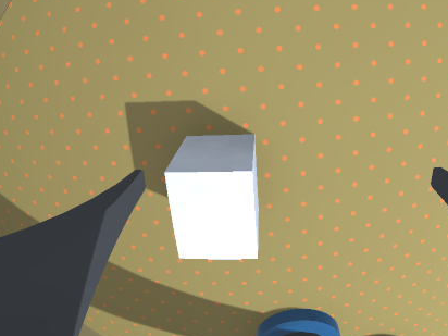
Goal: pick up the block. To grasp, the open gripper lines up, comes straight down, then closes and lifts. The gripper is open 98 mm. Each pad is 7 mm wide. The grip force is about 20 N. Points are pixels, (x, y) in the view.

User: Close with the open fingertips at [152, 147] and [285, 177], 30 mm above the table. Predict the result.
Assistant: It's held firmly, and lifts cleanly.
